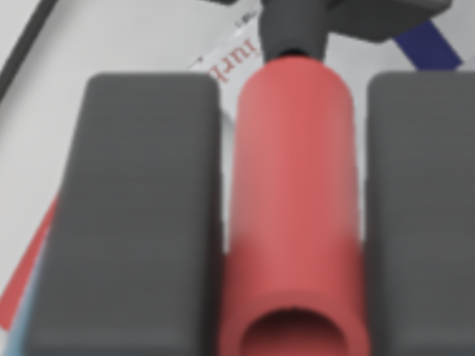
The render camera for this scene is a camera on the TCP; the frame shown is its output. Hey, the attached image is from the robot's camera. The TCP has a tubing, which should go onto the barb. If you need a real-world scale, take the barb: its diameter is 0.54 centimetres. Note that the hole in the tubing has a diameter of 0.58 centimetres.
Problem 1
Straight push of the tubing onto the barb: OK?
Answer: Yes. It's lined up and straight, so guide it straight on.
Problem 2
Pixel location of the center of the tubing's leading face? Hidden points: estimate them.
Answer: (295, 108)
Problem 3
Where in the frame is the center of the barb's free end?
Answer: (293, 65)
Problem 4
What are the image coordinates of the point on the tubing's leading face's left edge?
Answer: (236, 108)
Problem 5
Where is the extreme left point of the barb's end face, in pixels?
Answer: (263, 65)
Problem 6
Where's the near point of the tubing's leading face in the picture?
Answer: (295, 55)
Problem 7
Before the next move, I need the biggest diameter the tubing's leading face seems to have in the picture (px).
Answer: 118
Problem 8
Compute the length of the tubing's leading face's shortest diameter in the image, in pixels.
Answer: 102
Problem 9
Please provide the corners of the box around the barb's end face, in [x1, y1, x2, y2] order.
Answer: [264, 38, 323, 91]
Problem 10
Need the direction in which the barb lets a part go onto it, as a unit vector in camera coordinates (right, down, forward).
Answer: [0.00, -0.48, 0.88]
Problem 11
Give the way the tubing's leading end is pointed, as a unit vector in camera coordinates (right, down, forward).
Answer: [0.01, -0.49, 0.87]
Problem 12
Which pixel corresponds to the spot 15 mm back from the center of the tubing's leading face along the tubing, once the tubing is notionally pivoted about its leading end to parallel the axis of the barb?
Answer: (295, 232)
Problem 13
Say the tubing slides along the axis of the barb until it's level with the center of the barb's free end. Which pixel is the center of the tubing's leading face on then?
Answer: (295, 65)
